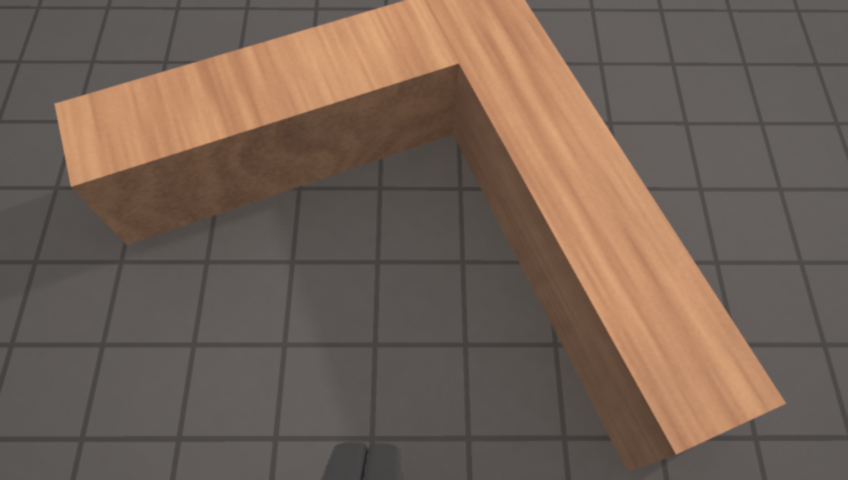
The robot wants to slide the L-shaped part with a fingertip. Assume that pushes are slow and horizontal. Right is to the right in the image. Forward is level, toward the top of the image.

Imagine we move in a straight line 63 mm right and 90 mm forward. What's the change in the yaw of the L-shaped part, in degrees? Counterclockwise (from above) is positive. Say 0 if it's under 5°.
42
